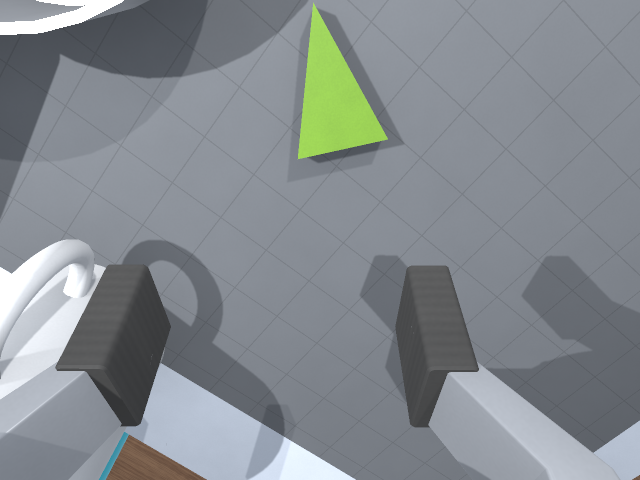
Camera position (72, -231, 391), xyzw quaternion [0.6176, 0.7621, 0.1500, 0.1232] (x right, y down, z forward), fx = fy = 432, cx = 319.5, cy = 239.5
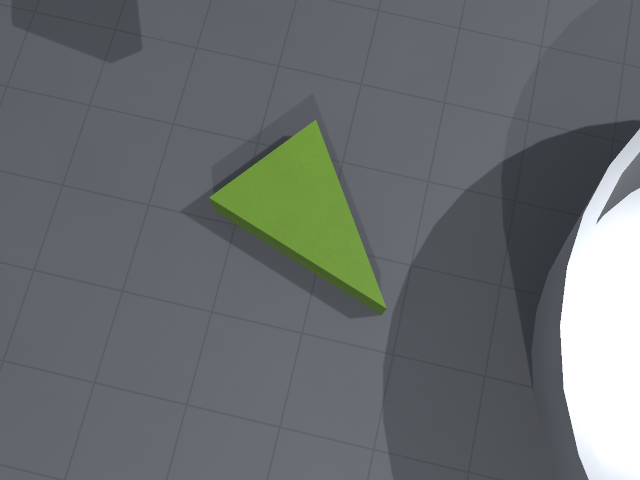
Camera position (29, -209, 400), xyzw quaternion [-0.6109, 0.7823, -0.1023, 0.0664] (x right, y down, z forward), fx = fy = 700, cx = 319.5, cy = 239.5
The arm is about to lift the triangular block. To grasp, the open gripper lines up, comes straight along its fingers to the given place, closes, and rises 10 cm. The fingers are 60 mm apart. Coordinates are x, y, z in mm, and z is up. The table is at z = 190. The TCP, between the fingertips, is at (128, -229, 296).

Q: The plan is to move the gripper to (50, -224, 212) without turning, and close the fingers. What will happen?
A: A finger catches its edge, and pushes it aside.

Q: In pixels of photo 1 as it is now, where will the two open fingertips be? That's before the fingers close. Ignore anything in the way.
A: (268, 3) and (432, 4)

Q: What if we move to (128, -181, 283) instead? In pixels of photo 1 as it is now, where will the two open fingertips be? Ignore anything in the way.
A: (347, 305) and (555, 305)

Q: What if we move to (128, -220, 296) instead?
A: (199, 304) and (436, 305)

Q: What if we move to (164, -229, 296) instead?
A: (152, 408) and (364, 408)

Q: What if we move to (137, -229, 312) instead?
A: (134, 368) and (400, 369)

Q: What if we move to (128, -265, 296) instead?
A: (15, 271) and (260, 272)

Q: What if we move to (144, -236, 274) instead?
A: (161, 303) and (353, 304)

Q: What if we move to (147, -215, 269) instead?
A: (228, 315) and (411, 316)
